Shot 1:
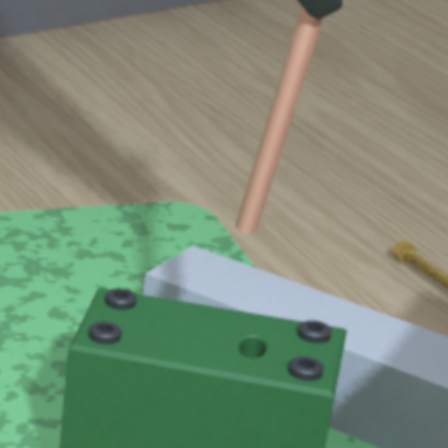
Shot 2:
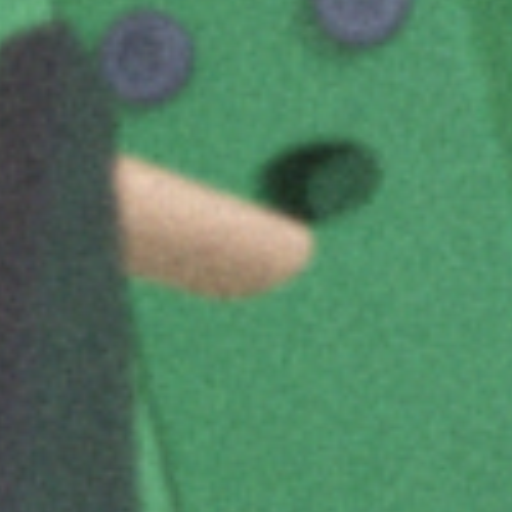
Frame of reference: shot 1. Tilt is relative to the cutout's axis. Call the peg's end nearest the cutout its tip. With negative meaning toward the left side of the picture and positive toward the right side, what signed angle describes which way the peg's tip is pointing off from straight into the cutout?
-8°
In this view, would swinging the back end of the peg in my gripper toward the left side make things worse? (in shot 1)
No
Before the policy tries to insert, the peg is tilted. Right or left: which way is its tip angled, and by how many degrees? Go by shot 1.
Left, 8 degrees
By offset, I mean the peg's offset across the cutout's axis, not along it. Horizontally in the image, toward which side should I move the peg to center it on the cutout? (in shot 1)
The right.
